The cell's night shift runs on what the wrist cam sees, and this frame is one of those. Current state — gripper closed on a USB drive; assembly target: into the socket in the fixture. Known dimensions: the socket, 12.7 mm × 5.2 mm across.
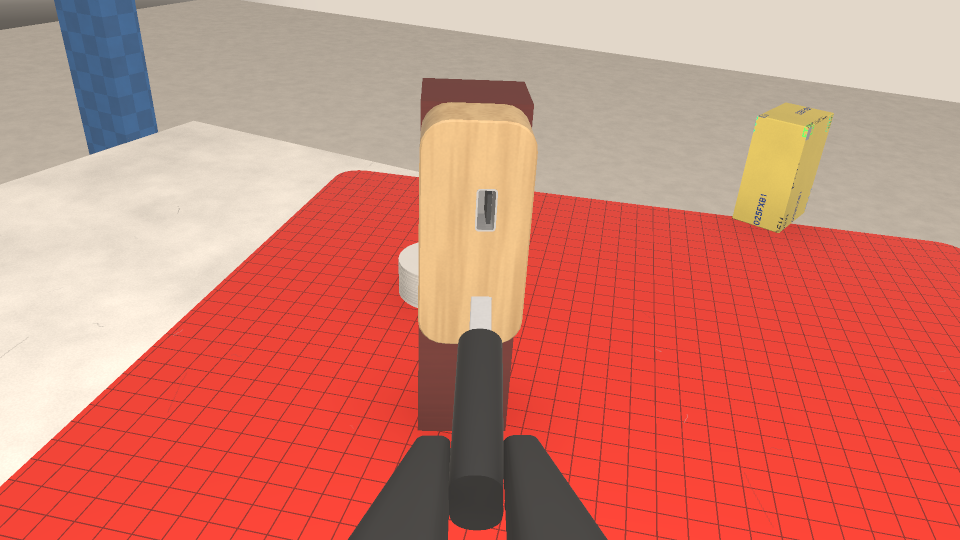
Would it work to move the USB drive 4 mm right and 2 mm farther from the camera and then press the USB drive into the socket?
Not yet. Tilt the USB drive's back end 5° right and 5° closer to the camera, pivoting on its tip. Turn it 3° clockwise, as seen from its back end. Then make that move, and push it straight in.
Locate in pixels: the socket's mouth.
(486,210)
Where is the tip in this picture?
(481,317)
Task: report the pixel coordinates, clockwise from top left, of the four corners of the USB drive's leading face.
(470,295), (491,296), (491,338), (471,338)
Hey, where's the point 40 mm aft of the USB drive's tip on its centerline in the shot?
(477,460)
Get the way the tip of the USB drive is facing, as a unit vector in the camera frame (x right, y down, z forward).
[0.02, -0.58, 0.82]
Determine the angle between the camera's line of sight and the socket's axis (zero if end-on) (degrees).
24°
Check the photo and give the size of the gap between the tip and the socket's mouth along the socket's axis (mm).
61 mm
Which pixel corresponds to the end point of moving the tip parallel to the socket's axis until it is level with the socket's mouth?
(470,205)
